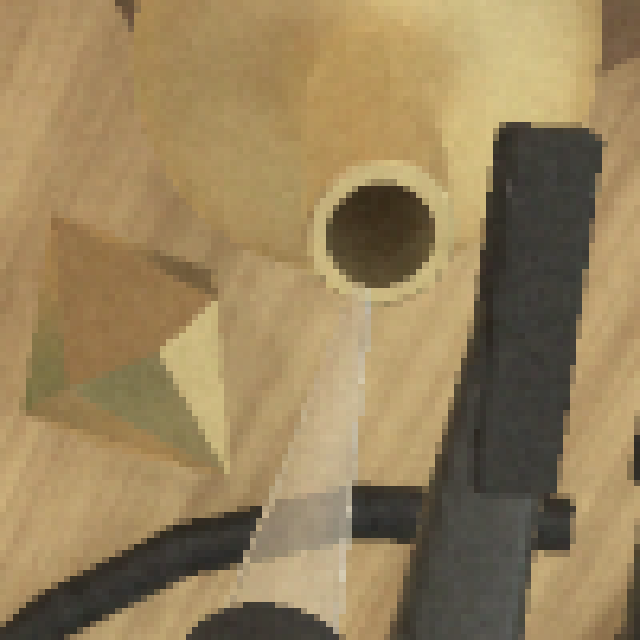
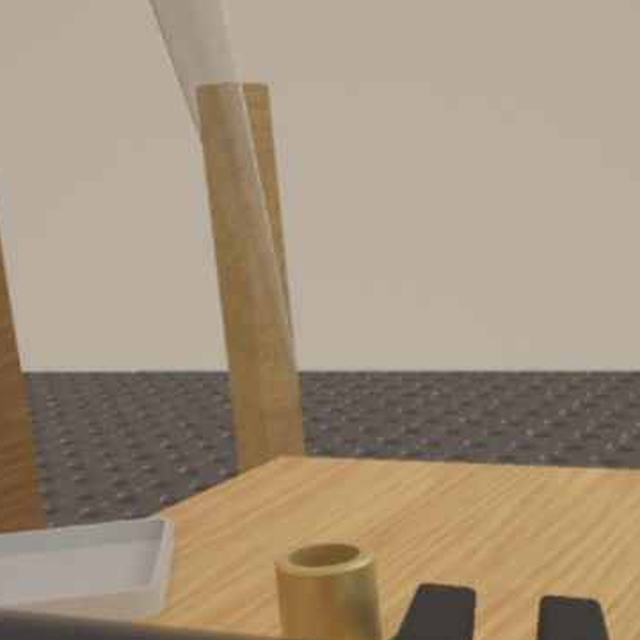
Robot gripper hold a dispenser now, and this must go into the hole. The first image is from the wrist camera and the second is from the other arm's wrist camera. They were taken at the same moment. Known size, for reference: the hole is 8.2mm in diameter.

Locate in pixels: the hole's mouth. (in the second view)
(324, 555)
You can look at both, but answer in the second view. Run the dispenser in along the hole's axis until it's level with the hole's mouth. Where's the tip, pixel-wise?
(309, 551)
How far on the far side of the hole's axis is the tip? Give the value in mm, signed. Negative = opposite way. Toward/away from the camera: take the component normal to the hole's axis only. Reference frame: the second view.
2.0
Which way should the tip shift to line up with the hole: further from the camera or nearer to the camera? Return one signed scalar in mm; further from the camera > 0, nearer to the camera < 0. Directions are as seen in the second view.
-2.0
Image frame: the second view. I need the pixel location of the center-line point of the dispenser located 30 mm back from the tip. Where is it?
(213, 92)
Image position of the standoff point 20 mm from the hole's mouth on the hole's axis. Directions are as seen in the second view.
(306, 379)
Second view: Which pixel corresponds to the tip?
(290, 371)
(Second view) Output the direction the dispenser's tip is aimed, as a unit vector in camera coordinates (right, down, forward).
[0.23, 0.86, 0.45]
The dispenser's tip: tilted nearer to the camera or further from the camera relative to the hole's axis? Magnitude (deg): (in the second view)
Further, 11.9°
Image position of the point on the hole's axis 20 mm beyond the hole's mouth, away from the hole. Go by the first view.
(387, 316)
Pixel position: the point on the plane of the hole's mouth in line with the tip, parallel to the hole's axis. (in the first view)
(355, 212)
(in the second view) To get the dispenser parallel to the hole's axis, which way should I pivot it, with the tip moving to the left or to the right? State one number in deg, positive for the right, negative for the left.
-9.0
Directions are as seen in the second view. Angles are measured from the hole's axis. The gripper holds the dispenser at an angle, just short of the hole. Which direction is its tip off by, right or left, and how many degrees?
Right, 9.0 degrees
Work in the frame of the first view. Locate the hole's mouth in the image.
(380, 235)
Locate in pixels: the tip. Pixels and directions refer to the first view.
(361, 294)
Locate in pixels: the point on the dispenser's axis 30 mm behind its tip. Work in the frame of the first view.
(300, 542)
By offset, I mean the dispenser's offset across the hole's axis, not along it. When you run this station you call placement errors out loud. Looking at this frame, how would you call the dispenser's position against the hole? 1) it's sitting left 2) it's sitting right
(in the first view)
1
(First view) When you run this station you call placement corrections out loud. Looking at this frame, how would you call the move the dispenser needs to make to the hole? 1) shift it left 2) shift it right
2
